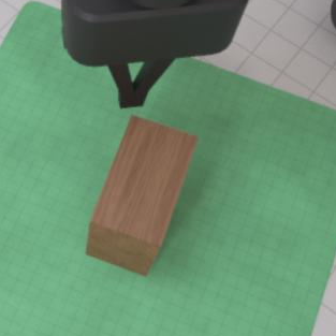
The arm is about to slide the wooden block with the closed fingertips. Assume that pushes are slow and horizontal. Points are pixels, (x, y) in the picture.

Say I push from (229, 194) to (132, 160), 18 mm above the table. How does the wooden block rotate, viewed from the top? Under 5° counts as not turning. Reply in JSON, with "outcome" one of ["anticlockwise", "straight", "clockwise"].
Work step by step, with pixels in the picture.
In the picture, it goes mostly left.
The center of mass is at (139, 198). Projected to the push's height, it's at (136, 208).
The push's line passes above the center of mass.
Pushing left, above the center of mass, turns it counterclockwise.
Answer: {"outcome": "anticlockwise"}
